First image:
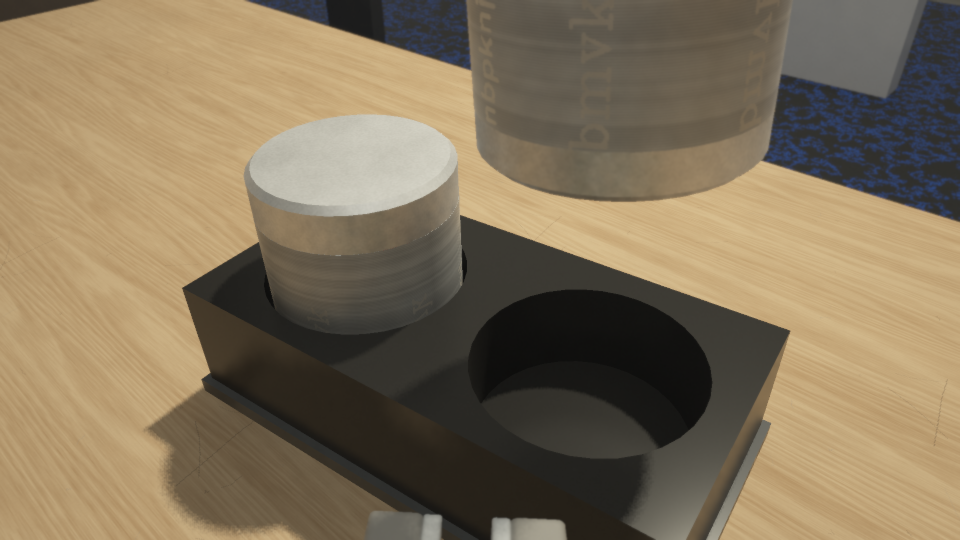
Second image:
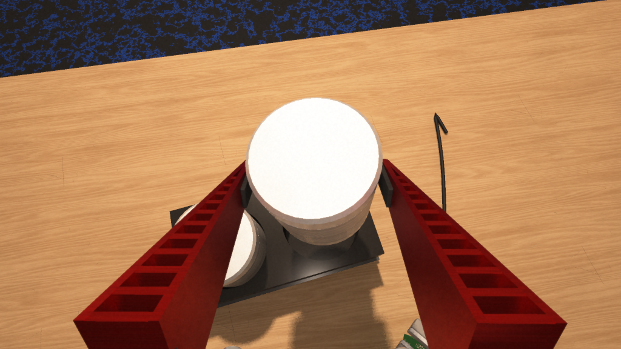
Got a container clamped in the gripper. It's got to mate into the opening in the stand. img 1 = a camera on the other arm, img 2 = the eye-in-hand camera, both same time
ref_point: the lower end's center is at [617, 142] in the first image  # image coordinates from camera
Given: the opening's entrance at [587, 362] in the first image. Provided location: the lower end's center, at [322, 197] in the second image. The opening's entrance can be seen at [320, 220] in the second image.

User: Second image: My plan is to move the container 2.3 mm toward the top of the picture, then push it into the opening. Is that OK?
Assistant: Not yet. That move goes the wrong way. Swing the container's tail end 5° to the right, pivoting on its lower end. Shift the container 2.3 mm toward the bottom of the picture. Then guide it straight in.
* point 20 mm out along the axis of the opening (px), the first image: [593, 305]
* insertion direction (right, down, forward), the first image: [0.02, 0.81, 0.59]
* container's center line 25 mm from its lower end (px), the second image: [319, 186]
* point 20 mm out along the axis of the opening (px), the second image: [321, 215]
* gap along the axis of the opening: 65.1 mm
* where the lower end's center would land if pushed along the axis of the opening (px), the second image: [321, 217]
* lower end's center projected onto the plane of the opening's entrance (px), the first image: [594, 359]
